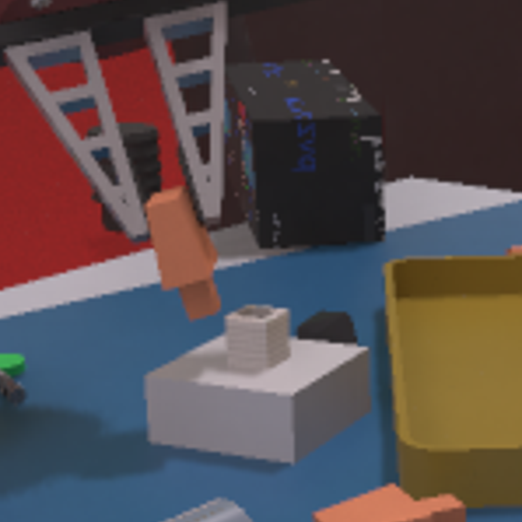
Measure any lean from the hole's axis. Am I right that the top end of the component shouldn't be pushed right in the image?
No

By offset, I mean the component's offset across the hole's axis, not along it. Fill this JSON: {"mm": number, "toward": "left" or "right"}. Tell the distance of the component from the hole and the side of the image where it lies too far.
{"mm": 12.8, "toward": "left"}
